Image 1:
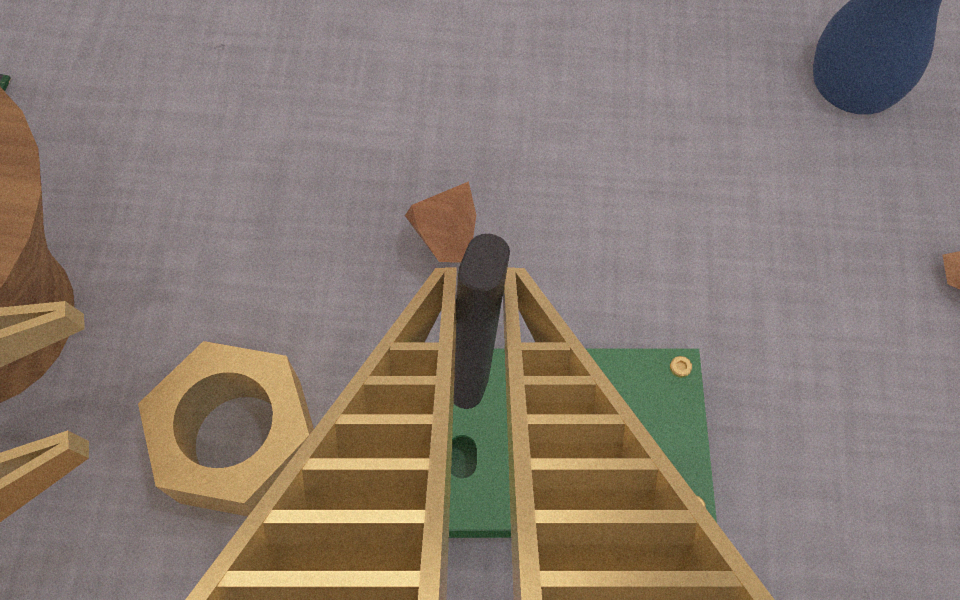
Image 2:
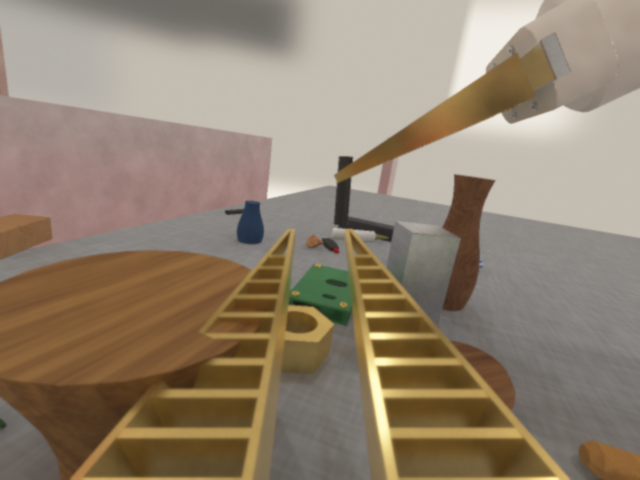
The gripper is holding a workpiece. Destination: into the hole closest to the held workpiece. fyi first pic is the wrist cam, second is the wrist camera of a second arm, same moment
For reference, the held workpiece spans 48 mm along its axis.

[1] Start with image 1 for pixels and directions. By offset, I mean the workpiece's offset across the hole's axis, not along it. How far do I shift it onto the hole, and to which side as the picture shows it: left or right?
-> 2 mm to the left
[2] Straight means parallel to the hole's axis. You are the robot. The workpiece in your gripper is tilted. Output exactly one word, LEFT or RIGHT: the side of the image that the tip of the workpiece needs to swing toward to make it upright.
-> RIGHT
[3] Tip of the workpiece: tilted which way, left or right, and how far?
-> 3° to the left
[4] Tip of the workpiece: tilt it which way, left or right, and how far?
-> 3° to the right
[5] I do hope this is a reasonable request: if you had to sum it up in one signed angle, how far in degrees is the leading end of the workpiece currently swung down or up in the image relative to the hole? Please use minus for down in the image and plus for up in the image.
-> -5°
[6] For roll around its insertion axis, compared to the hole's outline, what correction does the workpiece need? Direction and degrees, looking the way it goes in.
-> Counterclockwise 19°
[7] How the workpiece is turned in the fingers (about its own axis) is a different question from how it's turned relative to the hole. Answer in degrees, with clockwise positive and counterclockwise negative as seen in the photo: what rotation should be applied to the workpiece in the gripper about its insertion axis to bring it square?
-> -18°
